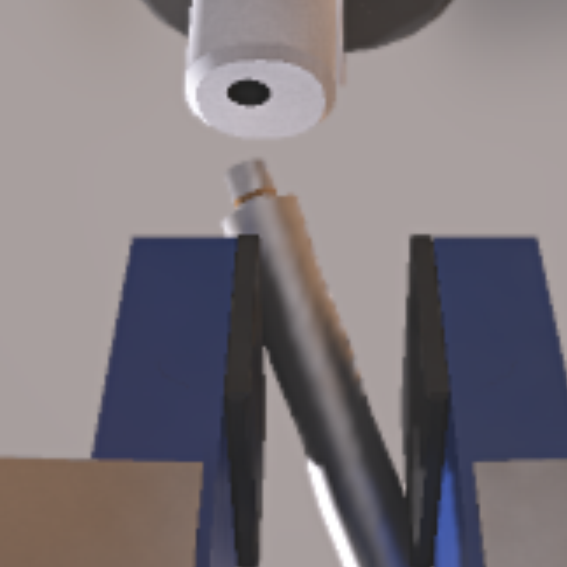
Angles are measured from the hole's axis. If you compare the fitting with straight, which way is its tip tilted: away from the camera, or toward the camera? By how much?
Toward the camera, 17.7 degrees
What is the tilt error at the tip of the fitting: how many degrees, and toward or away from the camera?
17.7° toward the camera
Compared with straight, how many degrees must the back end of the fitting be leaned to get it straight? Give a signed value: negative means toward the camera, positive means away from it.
-17.7°
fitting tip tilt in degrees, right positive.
-20.9
